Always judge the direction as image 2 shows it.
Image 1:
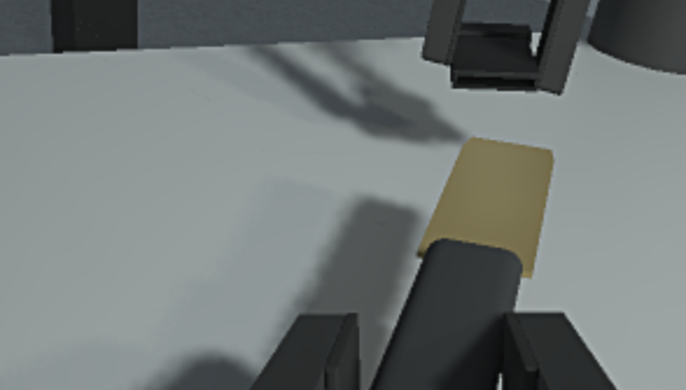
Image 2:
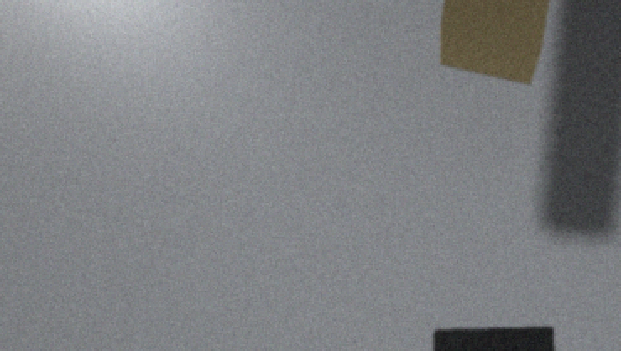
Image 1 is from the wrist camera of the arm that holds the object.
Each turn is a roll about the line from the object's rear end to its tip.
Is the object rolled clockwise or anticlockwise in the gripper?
Anticlockwise

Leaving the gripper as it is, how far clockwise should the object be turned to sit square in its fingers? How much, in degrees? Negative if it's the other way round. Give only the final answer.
+6
